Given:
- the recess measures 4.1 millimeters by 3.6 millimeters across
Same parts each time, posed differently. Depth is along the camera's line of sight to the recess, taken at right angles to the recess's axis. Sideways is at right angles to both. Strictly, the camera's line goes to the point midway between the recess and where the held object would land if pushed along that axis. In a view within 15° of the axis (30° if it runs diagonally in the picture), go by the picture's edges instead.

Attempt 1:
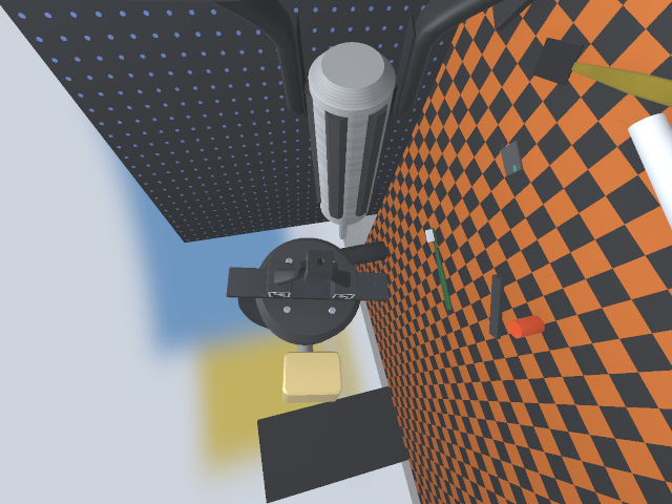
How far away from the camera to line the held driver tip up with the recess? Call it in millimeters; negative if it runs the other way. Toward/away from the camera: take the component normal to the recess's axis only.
-7
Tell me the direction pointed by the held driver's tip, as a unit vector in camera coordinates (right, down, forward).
[0.00, 0.34, 0.94]
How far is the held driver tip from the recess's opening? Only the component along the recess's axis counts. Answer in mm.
29 mm

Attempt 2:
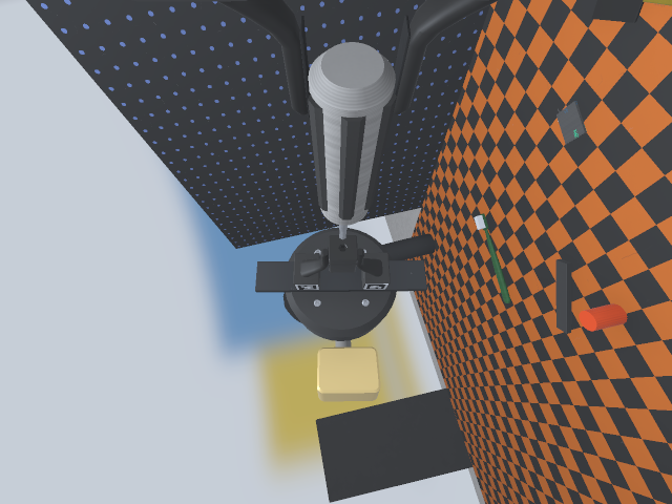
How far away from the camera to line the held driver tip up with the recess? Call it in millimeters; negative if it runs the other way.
-2
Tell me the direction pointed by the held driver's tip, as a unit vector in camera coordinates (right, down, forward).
[0.00, 0.34, 0.94]
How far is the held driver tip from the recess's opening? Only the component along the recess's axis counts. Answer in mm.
11 mm

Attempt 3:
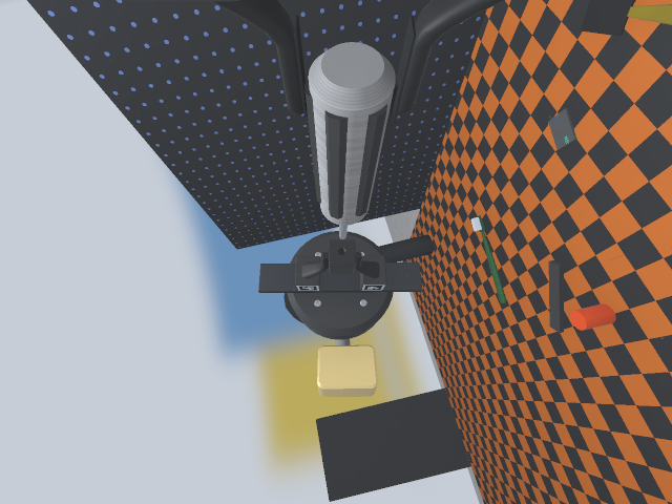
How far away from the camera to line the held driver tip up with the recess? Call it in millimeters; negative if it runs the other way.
0
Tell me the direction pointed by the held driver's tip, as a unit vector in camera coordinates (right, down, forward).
[0.00, 0.34, 0.94]
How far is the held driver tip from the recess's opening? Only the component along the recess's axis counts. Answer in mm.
22 mm

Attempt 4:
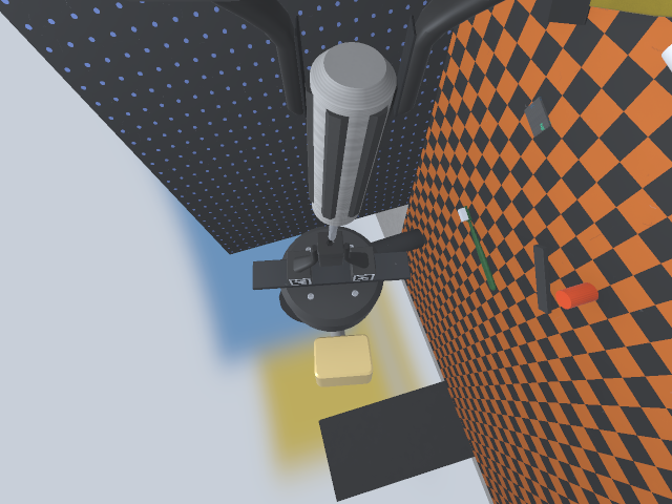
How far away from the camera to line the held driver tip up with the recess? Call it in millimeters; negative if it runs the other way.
+8
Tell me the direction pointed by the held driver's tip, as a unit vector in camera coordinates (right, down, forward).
[-0.06, 0.35, 0.93]
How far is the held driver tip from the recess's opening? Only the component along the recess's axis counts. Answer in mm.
27 mm

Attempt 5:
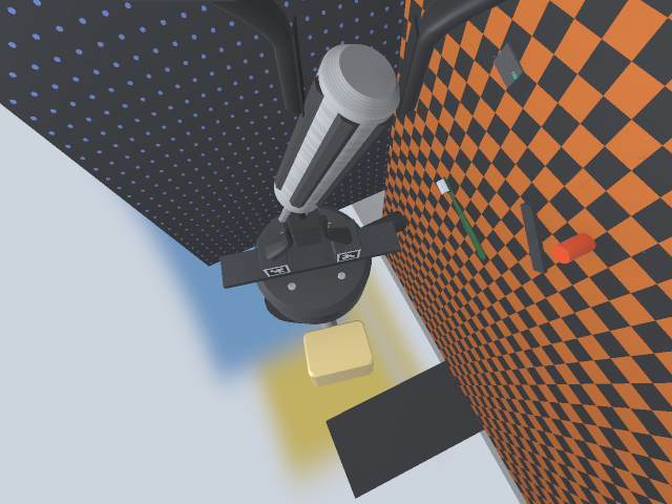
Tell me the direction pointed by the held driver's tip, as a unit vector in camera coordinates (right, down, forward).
[-0.35, 0.24, 0.90]
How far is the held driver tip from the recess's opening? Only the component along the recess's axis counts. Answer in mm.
1 mm

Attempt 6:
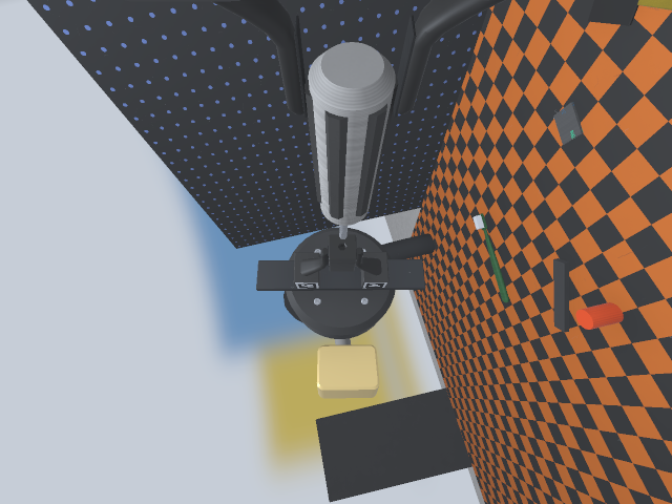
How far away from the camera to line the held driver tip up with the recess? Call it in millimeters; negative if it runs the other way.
0
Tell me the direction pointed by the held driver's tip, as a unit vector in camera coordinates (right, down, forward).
[0.00, 0.34, 0.94]
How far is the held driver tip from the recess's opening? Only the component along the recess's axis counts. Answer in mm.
14 mm

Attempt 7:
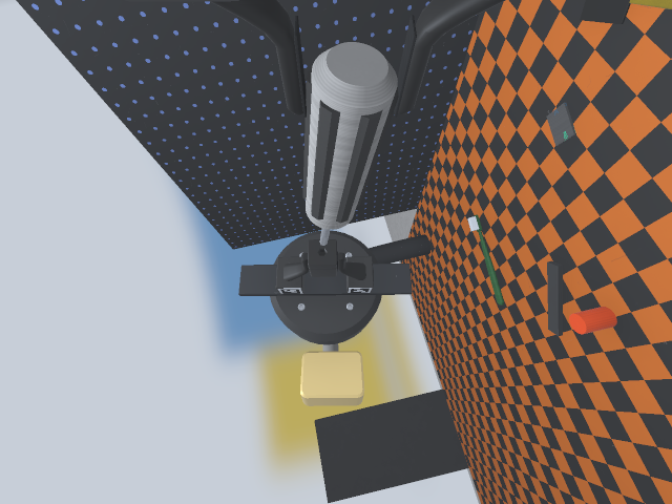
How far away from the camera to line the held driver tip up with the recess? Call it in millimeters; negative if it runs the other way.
-1
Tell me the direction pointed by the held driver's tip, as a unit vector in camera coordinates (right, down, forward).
[-0.11, 0.38, 0.92]
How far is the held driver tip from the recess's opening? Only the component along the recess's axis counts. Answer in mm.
11 mm

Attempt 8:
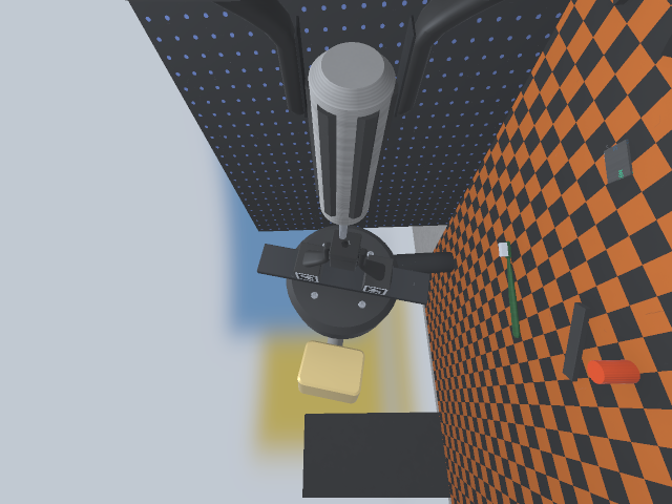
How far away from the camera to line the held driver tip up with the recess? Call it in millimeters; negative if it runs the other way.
-1
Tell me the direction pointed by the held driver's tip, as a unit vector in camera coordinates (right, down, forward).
[0.00, 0.34, 0.94]
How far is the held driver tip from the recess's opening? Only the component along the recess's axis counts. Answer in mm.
9 mm
